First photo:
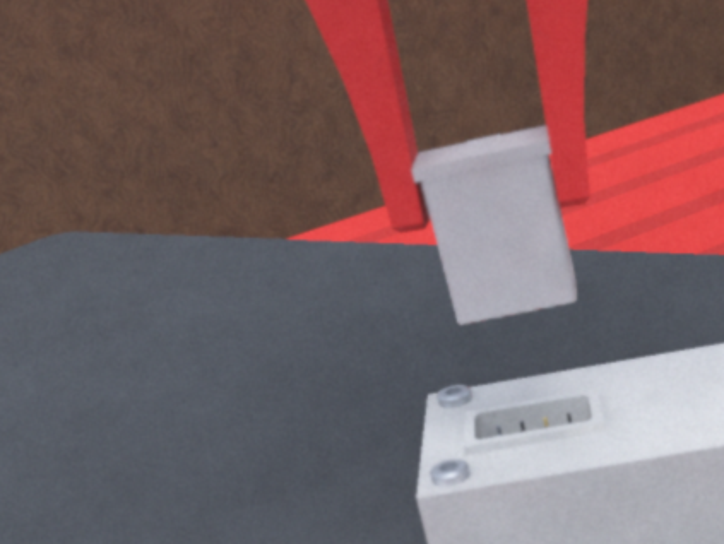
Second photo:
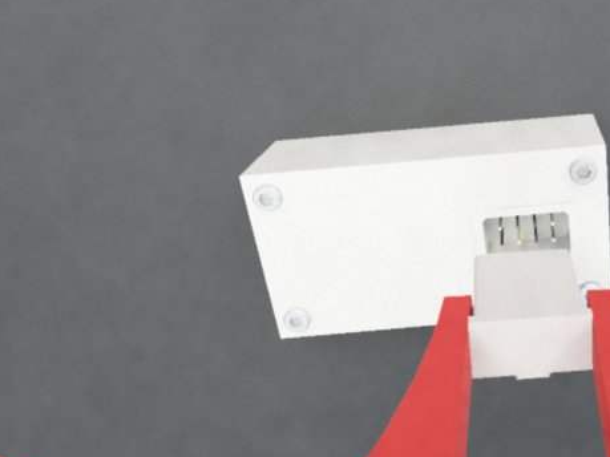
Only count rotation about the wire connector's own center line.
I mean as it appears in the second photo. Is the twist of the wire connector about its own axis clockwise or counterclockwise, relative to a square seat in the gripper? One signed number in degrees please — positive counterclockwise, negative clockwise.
0
